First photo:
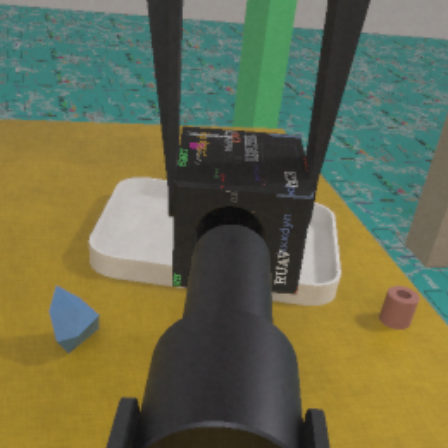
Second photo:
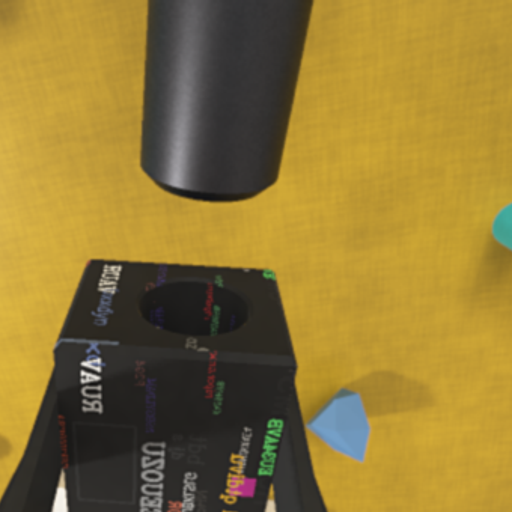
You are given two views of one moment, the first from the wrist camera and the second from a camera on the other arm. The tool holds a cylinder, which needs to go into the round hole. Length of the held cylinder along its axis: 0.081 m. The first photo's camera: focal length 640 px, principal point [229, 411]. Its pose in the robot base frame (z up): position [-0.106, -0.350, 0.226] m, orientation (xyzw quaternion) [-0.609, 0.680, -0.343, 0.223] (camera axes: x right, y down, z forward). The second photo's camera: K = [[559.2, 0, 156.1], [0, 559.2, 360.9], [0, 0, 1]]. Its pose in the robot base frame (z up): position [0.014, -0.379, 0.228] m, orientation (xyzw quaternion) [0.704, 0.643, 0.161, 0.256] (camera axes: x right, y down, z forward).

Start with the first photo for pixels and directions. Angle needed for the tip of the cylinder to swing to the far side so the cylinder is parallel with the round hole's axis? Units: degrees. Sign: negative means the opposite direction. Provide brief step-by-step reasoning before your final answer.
Tip at [231, 257]
50 mm back along its center line: [224, 374]
If it were straight, that would be at [232, 381]
The difference has a component of 6.2 px to the near side
At about 3.98 px/mm, that's 6.2 / 3.98 = 1.6 mm
Its rear end leans asin(1.6 / 50) = 2° that way, so its tip points to the far side
Answer: -2
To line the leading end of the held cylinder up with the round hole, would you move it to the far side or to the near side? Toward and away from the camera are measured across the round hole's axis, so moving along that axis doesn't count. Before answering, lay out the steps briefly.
The first photo: tip at [231, 257], round hole at [229, 240]
The second photo: tip at [207, 181], round hole at [194, 303]
Let g be the gap along the axis, d the offset away from the first photo's camera, and s the offset to the right in the first photo
s ≈ 0.5 mm
In the first photo it looks 4.4 mm out along the axis: 0.45 g + 0.89 d = 4.4
In the second photo it looks 17.6 mm out along the axis: 0.87 g + 0.48 d - 0.06 s = 17.6
Solving: g = 24.3 mm, d = -7.4 mm
Answer: Far side
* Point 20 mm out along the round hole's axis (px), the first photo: [229, 274]
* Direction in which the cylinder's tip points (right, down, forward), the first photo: [0.03, -0.64, 0.77]
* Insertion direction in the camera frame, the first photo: [0.00, -0.67, 0.75]
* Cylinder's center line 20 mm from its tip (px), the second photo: [227, 21]
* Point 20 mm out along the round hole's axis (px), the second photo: [203, 194]
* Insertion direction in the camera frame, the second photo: [-0.03, 0.82, 0.58]
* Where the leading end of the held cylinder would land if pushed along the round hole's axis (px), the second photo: [194, 324]
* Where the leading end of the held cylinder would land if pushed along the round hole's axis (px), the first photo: [231, 216]
